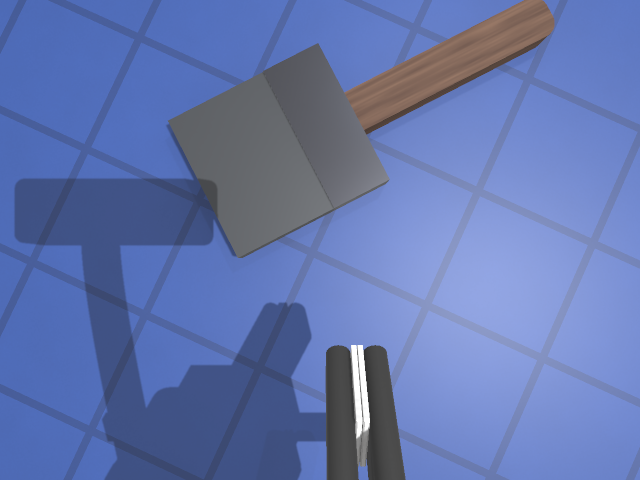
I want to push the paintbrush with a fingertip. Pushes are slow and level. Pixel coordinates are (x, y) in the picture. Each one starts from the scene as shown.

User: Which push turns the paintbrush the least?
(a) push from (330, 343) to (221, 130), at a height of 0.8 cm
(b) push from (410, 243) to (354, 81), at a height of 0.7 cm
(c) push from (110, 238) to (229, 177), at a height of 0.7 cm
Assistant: (c)
